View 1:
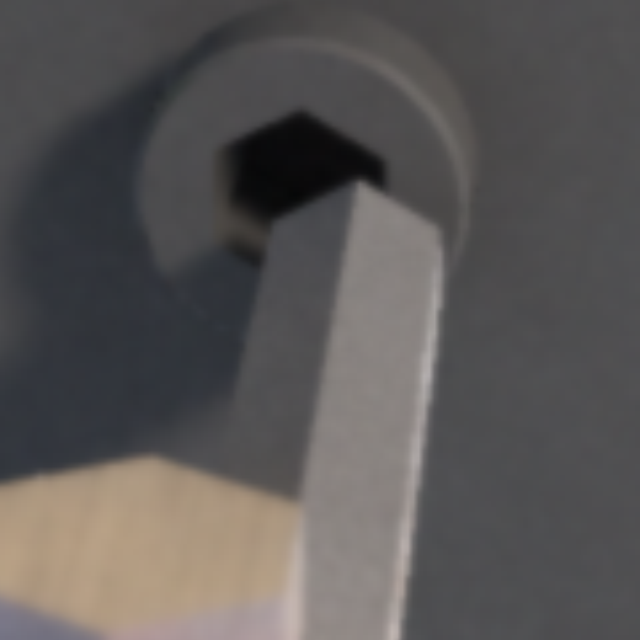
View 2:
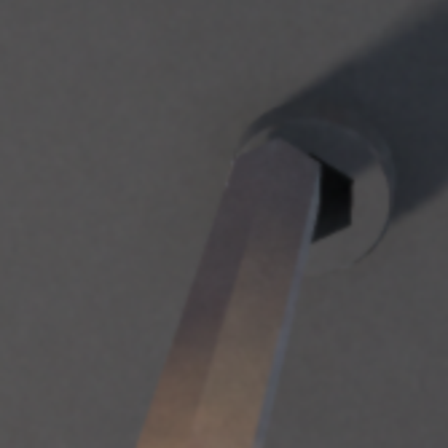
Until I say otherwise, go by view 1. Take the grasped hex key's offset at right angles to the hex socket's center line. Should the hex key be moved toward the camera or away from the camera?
toward the camera

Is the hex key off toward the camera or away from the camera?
away from the camera

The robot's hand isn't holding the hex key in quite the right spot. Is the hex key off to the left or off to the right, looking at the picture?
It's off to the right.

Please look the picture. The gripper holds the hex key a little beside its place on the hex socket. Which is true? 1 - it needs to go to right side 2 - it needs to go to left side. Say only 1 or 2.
2

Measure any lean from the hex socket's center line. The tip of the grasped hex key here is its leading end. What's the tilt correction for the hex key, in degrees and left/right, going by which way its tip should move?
2° right

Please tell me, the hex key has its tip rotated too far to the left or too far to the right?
Too far to the left.

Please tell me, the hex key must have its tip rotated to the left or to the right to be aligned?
To the right.
